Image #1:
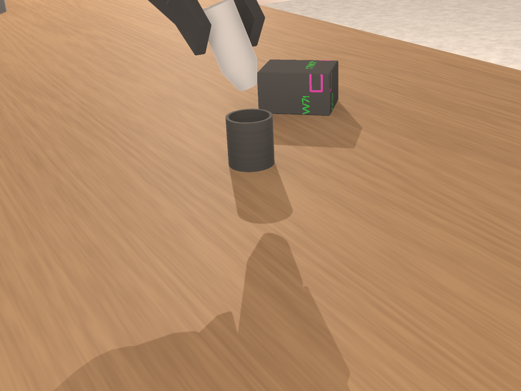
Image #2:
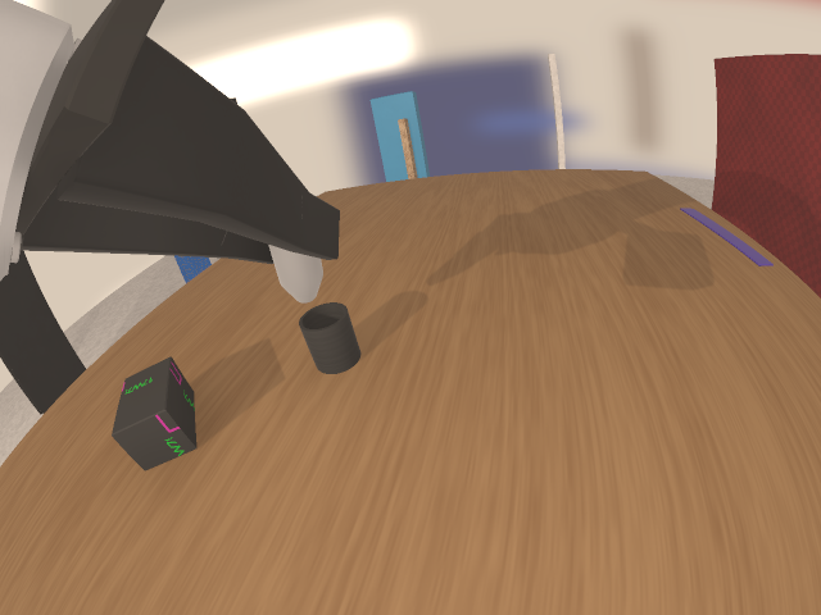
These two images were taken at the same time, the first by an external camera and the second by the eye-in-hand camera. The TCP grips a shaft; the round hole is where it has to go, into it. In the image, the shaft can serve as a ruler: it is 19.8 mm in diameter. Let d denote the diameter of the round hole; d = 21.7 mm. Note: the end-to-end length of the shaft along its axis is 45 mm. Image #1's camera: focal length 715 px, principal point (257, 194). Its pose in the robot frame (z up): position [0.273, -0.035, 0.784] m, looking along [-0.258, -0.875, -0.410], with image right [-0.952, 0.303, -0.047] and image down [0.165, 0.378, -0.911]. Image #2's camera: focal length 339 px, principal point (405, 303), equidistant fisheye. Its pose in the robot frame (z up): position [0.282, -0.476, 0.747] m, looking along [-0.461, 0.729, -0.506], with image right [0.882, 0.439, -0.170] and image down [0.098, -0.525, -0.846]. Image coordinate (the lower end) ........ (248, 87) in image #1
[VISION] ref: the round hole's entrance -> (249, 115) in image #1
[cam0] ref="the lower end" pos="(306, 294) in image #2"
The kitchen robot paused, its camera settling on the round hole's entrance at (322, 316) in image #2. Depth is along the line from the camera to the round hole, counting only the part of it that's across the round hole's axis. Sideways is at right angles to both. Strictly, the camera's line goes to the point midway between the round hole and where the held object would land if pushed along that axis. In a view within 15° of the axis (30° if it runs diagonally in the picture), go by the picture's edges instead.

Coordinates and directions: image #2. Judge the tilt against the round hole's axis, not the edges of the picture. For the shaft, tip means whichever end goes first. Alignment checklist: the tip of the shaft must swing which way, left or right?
right
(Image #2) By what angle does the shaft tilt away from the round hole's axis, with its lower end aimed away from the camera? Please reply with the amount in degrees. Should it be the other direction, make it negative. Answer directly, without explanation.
20
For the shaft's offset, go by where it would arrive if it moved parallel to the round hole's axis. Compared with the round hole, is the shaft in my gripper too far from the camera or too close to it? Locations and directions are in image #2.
It's too close to the camera.
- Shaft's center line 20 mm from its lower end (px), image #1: (233, 51)
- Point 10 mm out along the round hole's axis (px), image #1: (248, 97)
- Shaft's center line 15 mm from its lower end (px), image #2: (299, 270)
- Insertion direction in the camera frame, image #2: [0.17, 0.85, 0.51]
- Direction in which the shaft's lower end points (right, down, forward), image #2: [-0.03, 0.68, 0.73]
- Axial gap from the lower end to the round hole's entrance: 0.0143 m
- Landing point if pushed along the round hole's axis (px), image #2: (315, 320)
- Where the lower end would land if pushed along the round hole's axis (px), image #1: (249, 113)
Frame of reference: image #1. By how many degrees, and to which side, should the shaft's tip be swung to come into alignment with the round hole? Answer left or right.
19 degrees, left
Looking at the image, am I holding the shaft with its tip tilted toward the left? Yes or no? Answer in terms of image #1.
No
